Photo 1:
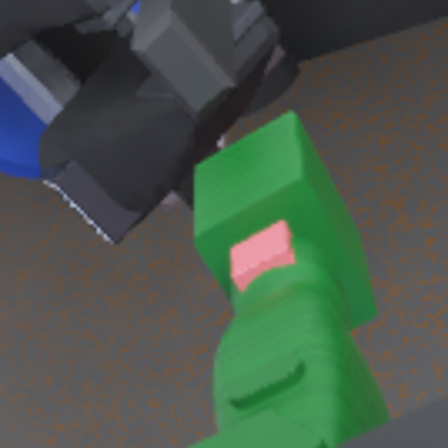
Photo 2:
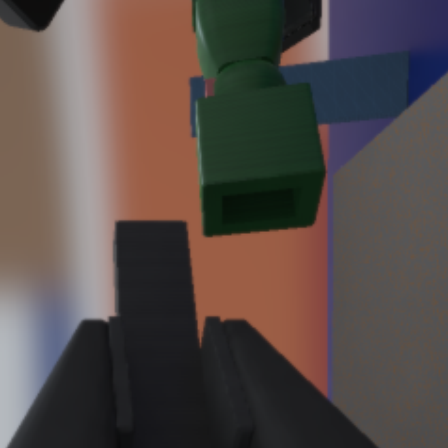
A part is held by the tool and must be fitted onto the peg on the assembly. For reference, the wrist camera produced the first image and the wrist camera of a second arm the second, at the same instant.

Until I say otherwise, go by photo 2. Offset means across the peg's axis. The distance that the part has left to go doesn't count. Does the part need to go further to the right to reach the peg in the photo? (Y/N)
N
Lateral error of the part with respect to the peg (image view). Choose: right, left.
Right
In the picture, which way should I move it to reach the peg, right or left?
left
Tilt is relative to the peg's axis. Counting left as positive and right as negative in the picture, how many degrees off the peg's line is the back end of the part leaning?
-2°
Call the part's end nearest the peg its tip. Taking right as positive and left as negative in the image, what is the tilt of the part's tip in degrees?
-2°
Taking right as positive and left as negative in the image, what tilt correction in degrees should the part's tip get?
2°
